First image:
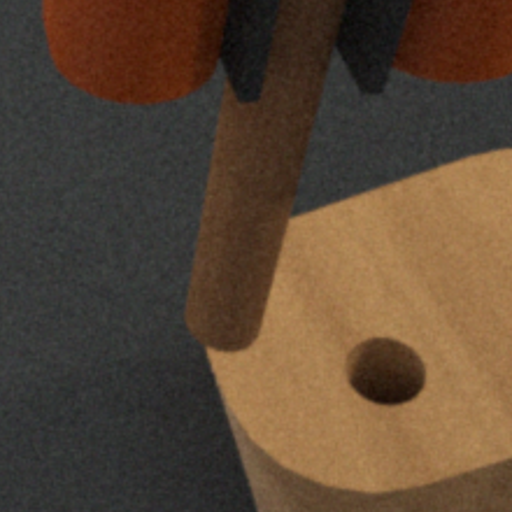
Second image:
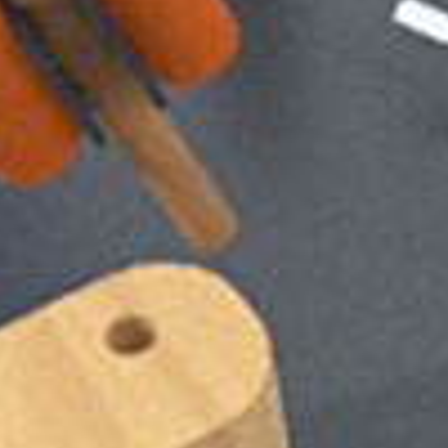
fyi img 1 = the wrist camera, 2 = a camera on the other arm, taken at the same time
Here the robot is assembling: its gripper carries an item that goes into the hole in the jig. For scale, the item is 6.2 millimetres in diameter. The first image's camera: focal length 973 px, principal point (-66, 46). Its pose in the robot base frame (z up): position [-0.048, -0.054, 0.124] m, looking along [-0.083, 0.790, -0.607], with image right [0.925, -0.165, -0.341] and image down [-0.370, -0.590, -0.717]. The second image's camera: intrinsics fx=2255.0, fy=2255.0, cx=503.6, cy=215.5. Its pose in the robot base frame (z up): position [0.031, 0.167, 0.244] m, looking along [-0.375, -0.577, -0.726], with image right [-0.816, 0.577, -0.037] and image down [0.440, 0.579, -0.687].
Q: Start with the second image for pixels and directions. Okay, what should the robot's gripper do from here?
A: Swing the item's top 16 degrees right and 4 degrees farther from the camera, pivoting on its tip. Move the item 12 mm left and 2 mm closer to the camera. Then push it straight in.
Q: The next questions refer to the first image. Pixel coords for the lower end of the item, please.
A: (222, 320)
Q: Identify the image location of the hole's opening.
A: (384, 370)
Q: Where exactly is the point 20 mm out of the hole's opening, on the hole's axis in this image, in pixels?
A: (369, 237)
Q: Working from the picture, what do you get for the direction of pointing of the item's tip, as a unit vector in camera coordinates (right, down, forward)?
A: [0.06, 0.77, 0.63]
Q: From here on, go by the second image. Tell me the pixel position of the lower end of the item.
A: (212, 228)
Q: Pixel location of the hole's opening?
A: (130, 335)
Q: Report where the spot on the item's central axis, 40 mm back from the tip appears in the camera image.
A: (64, 20)
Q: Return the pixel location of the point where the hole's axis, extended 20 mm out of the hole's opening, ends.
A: (103, 222)
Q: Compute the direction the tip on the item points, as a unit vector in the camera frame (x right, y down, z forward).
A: [0.29, 0.55, 0.78]
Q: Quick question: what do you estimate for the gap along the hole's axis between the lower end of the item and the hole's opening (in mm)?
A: 13 mm
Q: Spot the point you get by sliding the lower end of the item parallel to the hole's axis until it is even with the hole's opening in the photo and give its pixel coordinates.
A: (226, 299)
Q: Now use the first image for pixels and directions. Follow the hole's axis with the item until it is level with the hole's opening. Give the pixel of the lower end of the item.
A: (244, 396)
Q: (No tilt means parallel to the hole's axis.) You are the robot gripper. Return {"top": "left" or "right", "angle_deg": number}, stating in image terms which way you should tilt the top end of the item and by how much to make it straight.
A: {"top": "left", "angle_deg": 16}
